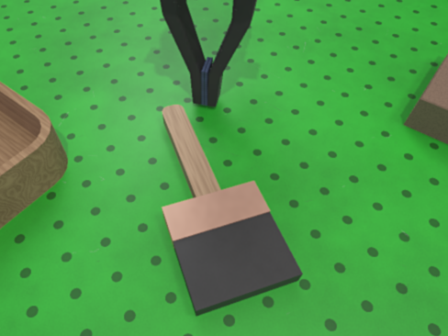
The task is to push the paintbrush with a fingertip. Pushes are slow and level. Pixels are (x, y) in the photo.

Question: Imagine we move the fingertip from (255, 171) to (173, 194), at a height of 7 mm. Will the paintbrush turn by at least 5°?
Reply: Yes
